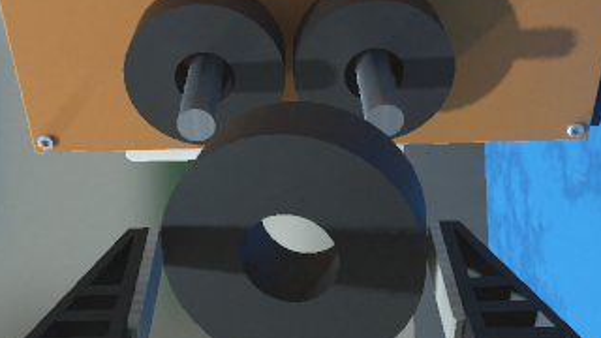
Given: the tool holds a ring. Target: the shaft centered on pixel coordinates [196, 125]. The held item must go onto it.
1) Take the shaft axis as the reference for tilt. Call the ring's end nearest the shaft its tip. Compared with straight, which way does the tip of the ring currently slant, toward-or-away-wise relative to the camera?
Away from the camera
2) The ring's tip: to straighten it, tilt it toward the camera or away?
Toward, by 10°.
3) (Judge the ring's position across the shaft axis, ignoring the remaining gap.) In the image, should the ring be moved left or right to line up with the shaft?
Left
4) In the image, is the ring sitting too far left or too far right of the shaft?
Right
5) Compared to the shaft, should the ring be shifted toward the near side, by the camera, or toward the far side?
Toward the far side, 15 mm.
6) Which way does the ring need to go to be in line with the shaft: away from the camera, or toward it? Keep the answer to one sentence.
It needs to go away from the camera.
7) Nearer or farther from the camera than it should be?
nearer
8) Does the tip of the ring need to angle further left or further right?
Further left
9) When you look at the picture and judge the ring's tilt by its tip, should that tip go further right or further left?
The tip should go further left.
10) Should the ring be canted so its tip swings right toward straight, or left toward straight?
Left
